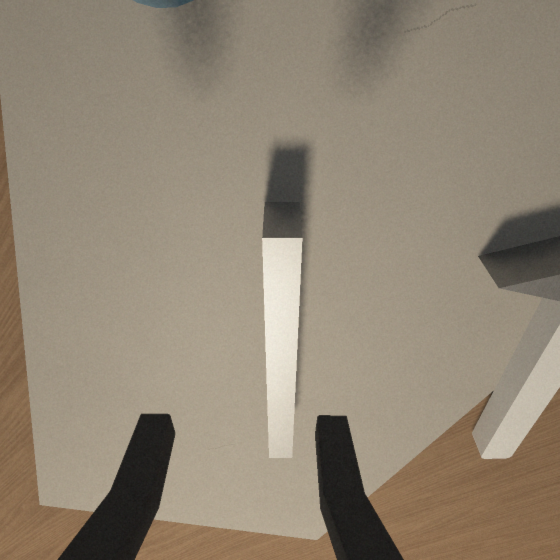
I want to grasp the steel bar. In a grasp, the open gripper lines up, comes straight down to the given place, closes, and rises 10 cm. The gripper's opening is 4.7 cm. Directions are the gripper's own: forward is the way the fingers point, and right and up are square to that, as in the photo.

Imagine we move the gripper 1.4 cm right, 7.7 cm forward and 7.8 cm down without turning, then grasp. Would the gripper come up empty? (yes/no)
no
